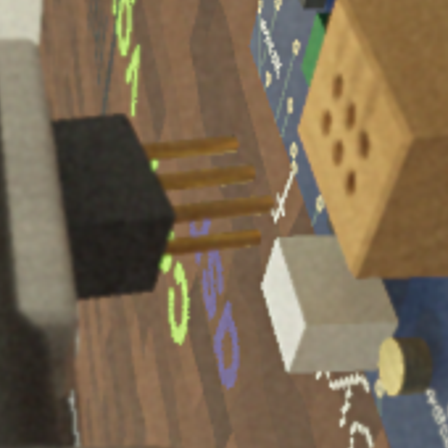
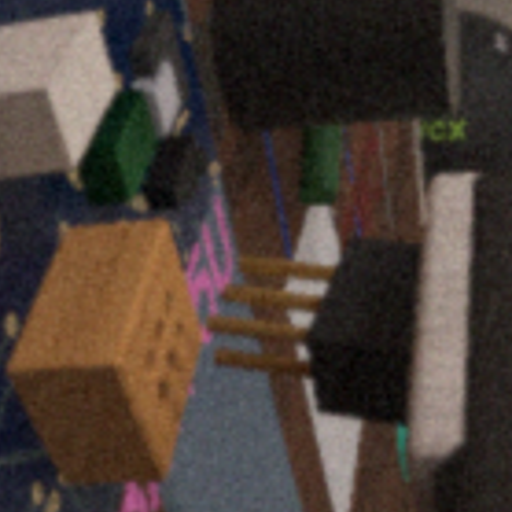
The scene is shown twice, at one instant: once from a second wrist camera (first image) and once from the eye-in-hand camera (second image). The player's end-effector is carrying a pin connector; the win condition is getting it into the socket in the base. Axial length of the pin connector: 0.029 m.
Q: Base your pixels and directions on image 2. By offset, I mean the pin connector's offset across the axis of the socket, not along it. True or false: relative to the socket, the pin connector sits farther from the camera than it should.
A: False

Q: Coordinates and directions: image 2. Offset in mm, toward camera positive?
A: 3.8 mm

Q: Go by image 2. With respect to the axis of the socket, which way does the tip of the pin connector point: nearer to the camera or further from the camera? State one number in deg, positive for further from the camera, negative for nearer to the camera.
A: 5

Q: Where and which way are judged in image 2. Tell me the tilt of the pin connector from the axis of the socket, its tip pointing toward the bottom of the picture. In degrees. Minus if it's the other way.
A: -10

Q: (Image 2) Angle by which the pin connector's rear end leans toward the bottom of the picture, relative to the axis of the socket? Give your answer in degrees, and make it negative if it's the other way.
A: 10
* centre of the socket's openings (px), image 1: [343, 133]
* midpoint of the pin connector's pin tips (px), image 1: [245, 190]
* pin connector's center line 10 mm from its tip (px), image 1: [123, 203]
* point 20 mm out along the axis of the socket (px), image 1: [78, 141]
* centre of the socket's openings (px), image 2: [166, 348]
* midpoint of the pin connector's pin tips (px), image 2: [228, 309]
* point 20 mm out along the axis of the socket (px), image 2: [403, 336]
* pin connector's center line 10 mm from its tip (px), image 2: [350, 325]
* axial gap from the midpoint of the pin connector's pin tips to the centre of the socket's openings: 6.7 mm
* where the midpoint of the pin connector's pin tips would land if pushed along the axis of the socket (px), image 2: [149, 314]
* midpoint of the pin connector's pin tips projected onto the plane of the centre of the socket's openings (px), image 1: [330, 187]
